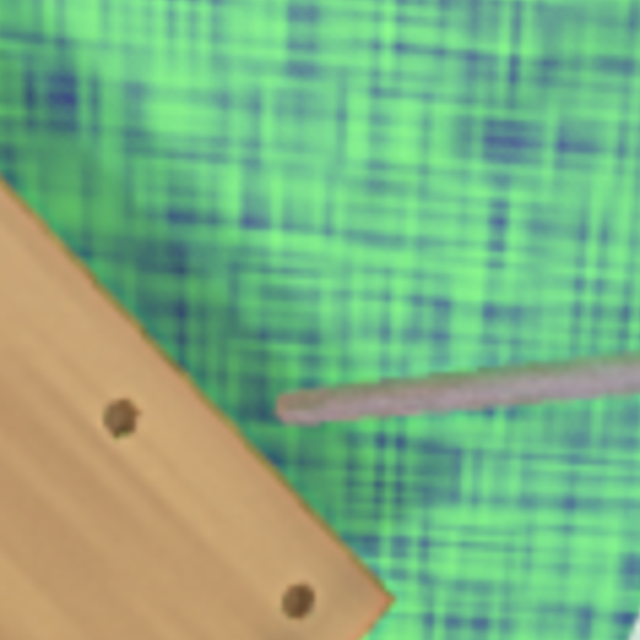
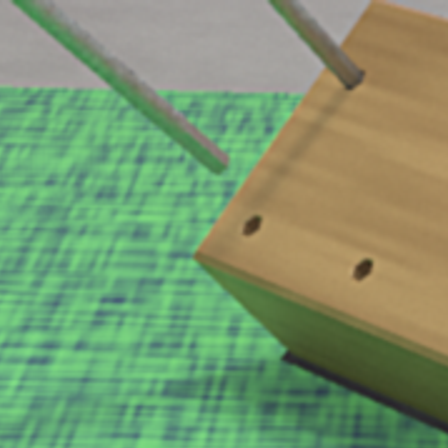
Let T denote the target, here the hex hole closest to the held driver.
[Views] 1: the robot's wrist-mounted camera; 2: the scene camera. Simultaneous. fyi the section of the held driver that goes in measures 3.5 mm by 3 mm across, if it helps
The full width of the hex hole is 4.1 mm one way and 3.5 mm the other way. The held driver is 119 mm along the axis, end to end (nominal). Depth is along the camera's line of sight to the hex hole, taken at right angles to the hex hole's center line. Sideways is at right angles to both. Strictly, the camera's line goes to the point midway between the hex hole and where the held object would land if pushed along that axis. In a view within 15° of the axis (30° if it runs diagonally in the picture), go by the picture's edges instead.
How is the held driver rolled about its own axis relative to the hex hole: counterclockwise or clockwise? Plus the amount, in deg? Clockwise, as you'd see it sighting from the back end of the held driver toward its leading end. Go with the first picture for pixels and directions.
Unclear from this view: somewhere between 18° clockwise and 13° counterclockwise. I'd look again from closer, or from another side.
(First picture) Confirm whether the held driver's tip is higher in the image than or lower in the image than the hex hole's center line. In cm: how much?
Higher, 0.3 cm
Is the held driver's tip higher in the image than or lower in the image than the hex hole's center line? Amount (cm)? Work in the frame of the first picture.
Higher, 0.3 cm
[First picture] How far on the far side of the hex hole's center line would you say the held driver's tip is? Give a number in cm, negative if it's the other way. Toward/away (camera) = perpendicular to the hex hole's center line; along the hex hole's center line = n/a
+0.3
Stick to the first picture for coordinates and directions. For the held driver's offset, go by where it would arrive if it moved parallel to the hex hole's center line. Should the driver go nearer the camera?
Yes
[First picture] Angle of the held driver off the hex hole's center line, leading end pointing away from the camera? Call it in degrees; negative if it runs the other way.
0
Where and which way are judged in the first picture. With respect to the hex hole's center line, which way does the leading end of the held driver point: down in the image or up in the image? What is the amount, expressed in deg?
Down, 6°
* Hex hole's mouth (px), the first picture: (122, 418)
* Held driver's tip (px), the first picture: (290, 407)
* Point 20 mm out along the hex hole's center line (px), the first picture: (207, 429)
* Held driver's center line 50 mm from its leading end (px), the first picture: (585, 377)
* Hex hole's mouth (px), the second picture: (361, 269)
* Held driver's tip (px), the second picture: (221, 165)
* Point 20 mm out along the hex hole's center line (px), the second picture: (284, 189)
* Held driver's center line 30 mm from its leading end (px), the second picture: (85, 47)
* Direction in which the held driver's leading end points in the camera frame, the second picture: [0.57, 0.33, 0.75]
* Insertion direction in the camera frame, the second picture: [0.56, 0.42, 0.71]
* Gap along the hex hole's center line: 3.1 cm
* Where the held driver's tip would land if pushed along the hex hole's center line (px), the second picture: (345, 290)
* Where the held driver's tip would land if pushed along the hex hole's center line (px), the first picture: (151, 392)
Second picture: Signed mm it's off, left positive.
4 mm
